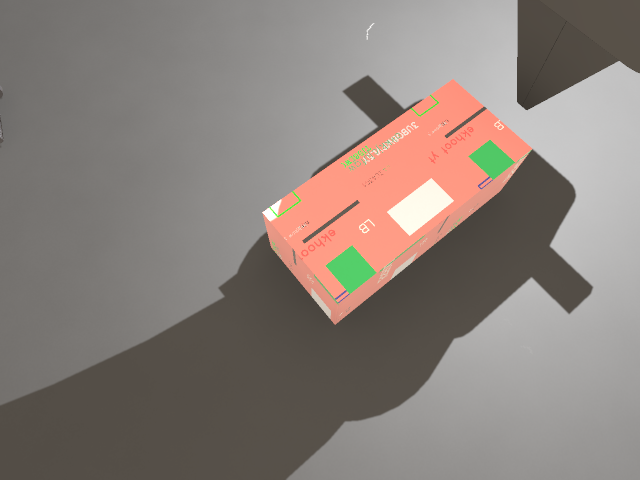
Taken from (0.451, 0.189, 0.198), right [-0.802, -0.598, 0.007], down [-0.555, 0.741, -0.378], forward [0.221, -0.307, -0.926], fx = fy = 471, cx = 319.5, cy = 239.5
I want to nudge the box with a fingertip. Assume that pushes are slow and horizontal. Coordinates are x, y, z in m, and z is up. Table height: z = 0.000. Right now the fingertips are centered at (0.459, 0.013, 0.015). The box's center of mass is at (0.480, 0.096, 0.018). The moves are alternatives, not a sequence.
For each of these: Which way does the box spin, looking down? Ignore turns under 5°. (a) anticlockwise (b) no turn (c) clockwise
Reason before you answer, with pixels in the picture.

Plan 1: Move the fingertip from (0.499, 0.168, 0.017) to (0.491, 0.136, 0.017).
Center of mass: (394, 200)
Path: (251, 307) to (316, 258)
Looking along the push, its line passes 0.001 m left of the center of mass.
That leaves almost no lever to turn it.
Answer: b

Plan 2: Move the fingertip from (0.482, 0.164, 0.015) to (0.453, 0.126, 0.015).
Center of mass: (394, 200)
Path: (293, 324) to (408, 293)
Looking along the push, its line passes 0.040 m right of the center of mass.
Pushing on the right turns it counterclockwise.
Answer: a

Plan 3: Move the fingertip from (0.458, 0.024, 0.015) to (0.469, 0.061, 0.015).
Center of mass: (394, 200)
Path: (515, 121) to (456, 161)
The line of the push goes through the center of mass.
That leaves almost no lever to turn it.
Answer: b

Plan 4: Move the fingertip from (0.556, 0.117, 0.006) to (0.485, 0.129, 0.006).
Center of mass: (394, 200)
Path: (231, 158) to (337, 262)
Looking along the push, its line passes 0.034 m right of the center of mass.
Pushing on the right turns it counterclockwise.
Answer: a

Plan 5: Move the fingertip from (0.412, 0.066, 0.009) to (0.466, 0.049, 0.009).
Center of mass: (394, 200)
Path: (559, 244) to (470, 153)
Looking along the push, its line passes 0.049 m right of the center of mass.
Pushing on the right turns it counterclockwise.
Answer: a

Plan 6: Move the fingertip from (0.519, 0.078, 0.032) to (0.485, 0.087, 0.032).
Center of mass: (394, 200)
Path: (345, 108) to (399, 162)
Looking along the push, its line passes 0.007 m left of the center of mass.
Pushing on the left turns it clockwise.
Answer: c
